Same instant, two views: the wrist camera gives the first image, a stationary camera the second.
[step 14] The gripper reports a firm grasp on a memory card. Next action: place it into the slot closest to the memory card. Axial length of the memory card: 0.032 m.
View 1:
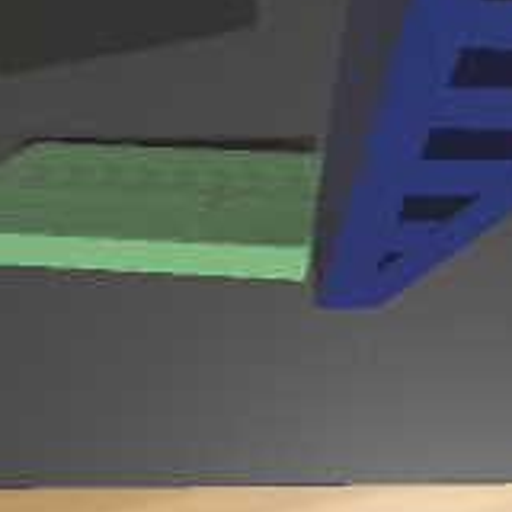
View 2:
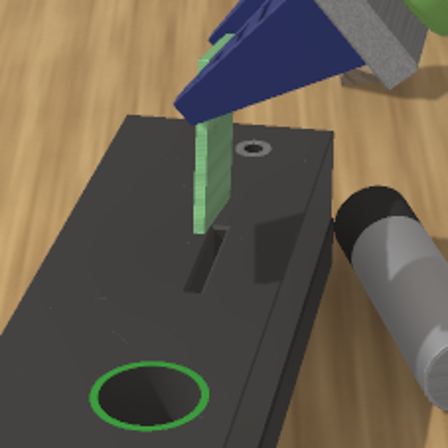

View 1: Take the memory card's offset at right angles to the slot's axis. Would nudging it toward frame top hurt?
Yes

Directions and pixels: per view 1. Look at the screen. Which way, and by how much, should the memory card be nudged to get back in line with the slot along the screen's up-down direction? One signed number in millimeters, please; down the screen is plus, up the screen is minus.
+1.3 mm

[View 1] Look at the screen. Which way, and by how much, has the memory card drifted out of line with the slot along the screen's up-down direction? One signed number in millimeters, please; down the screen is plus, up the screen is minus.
-1.3 mm

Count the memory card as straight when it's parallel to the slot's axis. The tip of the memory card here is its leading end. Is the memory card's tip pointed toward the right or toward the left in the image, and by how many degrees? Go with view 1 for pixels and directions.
Toward the right, 12°

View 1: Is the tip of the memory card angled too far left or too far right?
Too far right

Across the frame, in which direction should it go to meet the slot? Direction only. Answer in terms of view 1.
left

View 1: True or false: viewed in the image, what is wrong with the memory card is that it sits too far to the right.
True

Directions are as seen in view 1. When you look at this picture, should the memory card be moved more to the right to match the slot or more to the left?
left
